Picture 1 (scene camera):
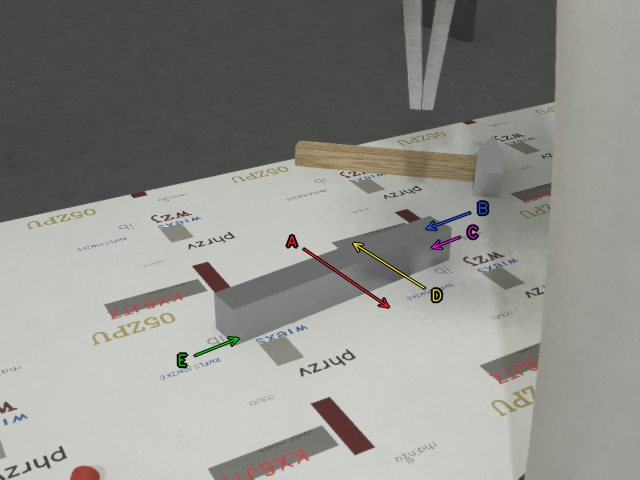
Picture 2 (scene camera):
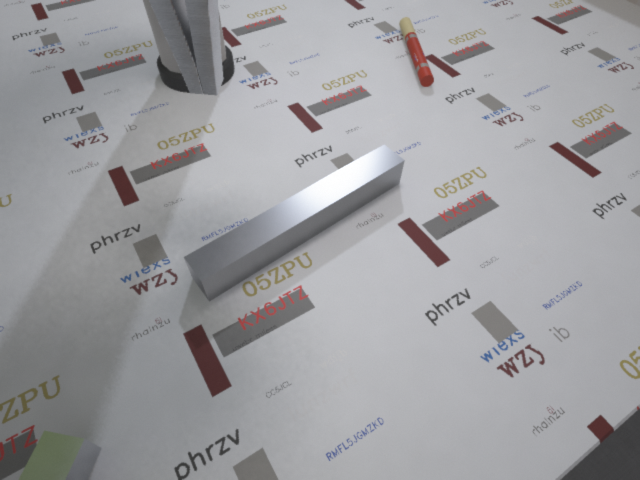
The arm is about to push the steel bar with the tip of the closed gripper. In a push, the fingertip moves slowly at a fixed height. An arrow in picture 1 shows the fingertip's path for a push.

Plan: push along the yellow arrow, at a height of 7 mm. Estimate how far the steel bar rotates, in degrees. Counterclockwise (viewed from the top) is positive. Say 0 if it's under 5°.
35
